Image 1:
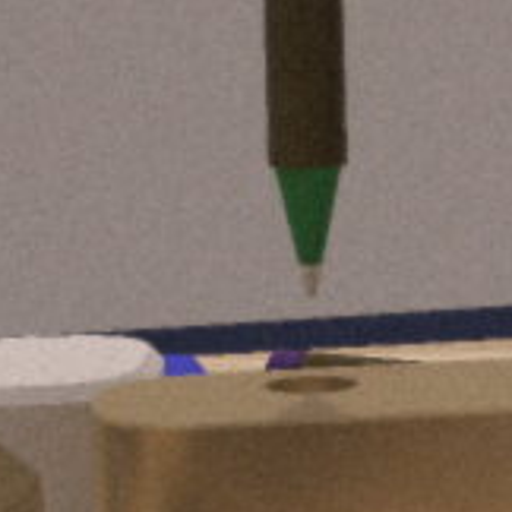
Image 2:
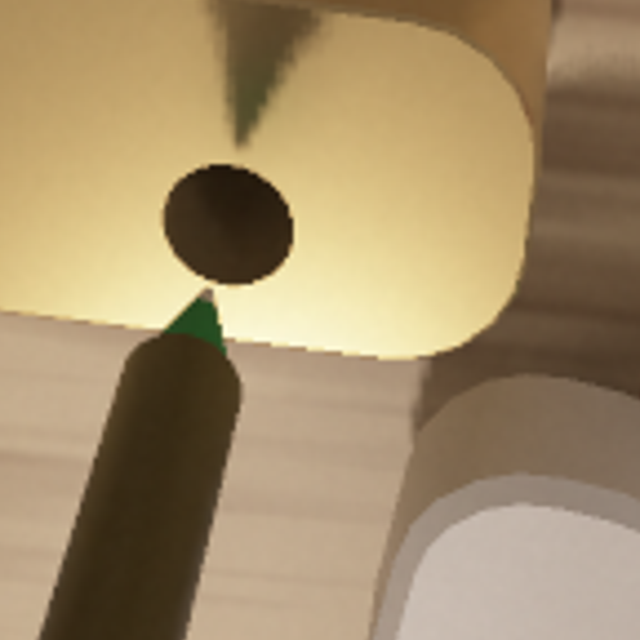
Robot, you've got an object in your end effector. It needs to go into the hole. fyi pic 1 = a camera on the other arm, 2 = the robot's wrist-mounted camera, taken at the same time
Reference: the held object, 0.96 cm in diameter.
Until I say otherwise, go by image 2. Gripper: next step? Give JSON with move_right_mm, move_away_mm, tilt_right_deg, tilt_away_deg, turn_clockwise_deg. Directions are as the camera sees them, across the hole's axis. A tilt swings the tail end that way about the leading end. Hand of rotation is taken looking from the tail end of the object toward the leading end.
{"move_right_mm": 0.2, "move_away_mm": -0.8, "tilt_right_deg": 0, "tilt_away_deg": 0, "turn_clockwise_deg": 0}
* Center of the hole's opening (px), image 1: (311, 384)
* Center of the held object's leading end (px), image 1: (311, 296)
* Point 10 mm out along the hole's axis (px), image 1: (309, 303)
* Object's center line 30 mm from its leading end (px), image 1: (304, 49)
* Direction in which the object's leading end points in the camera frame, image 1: [0.02, 1.00, 0.09]
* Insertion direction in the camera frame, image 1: [0.02, 1.00, 0.09]
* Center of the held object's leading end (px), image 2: (207, 291)
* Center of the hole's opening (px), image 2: (228, 226)
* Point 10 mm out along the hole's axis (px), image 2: (213, 280)
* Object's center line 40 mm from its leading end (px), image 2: (135, 555)
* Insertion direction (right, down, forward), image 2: [0.01, -0.66, 0.75]
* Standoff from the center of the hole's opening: 10.7 mm
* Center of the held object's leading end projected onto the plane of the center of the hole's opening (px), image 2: (224, 233)
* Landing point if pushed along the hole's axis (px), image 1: (313, 383)
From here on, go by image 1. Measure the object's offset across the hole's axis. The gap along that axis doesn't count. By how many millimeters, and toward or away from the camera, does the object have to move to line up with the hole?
0.7 mm toward the camera.
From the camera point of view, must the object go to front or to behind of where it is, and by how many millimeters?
To front, 0.7 mm
